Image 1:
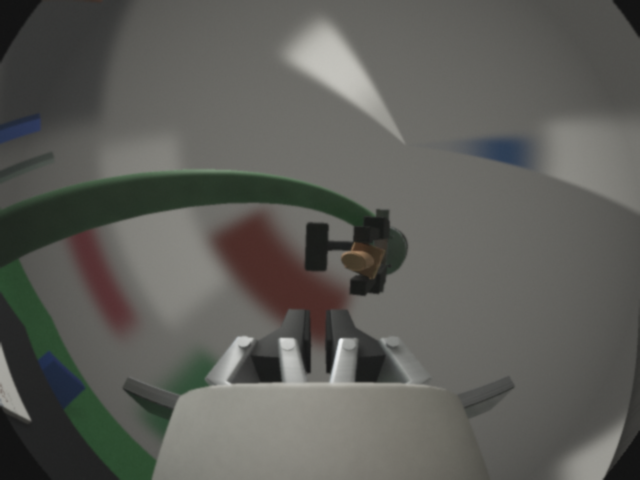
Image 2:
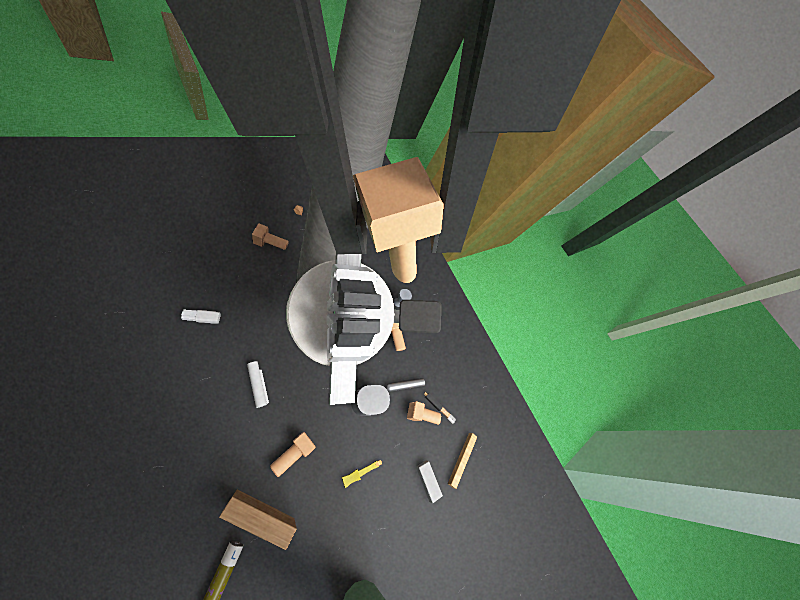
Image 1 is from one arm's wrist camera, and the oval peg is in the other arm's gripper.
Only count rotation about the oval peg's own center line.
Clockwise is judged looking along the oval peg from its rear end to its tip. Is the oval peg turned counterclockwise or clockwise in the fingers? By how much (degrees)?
Counterclockwise, 17.2°

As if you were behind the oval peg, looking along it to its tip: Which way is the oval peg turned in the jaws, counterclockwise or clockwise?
Counterclockwise

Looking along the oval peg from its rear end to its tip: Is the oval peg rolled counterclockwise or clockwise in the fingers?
Counterclockwise

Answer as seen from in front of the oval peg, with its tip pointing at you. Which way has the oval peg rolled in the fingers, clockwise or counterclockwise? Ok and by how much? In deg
Clockwise, 17.2°
